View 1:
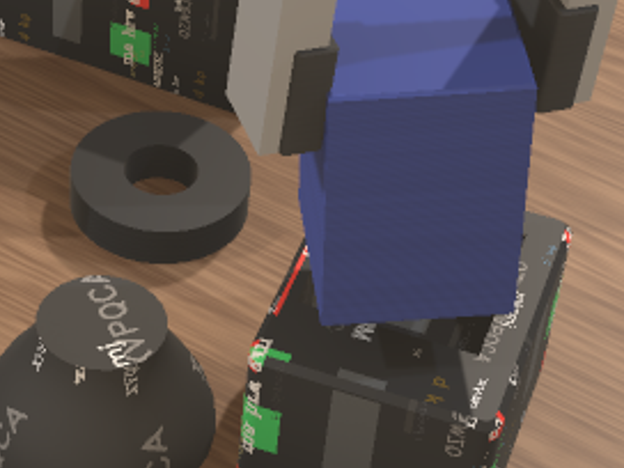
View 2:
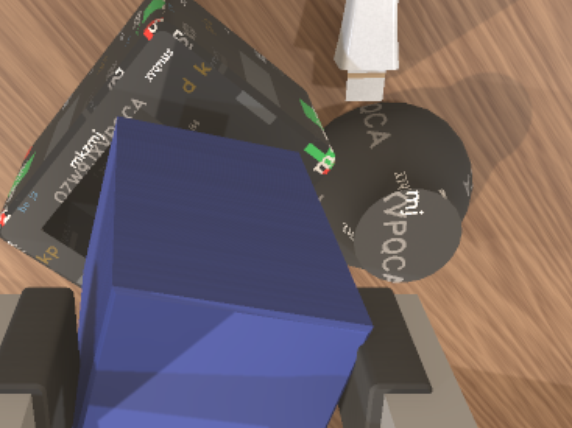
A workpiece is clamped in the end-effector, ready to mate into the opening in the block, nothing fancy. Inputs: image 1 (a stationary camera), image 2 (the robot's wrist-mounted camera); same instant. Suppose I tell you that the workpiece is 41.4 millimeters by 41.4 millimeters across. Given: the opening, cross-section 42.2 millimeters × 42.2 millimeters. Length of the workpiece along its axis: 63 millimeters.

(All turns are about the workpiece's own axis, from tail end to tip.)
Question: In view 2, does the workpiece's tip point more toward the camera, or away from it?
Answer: Away
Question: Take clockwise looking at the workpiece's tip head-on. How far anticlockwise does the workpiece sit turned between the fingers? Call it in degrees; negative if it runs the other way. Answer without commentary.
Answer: 15
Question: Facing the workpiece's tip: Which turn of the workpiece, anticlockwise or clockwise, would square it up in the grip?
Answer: Clockwise
